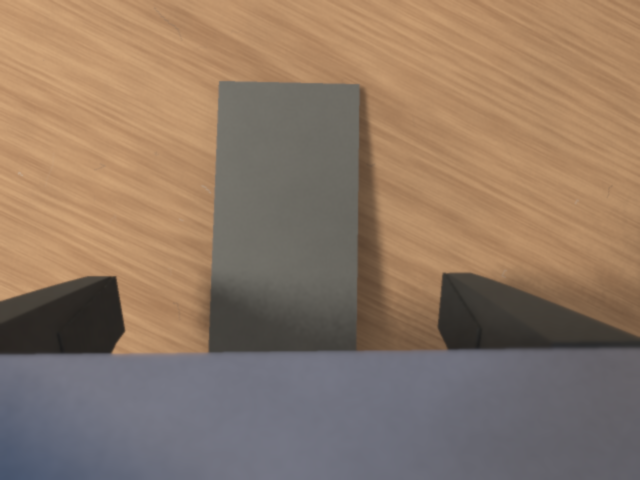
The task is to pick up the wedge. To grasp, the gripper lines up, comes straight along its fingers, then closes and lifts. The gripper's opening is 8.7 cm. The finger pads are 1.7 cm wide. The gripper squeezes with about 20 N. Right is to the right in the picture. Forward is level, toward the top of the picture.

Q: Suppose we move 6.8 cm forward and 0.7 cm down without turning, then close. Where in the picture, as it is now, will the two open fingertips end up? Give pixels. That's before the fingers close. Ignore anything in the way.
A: (121, 55) and (437, 53)

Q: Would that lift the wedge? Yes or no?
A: No

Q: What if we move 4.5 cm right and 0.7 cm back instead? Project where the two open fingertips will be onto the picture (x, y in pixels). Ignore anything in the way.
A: (285, 327) and (600, 324)

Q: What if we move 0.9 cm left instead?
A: (88, 303) and (407, 300)
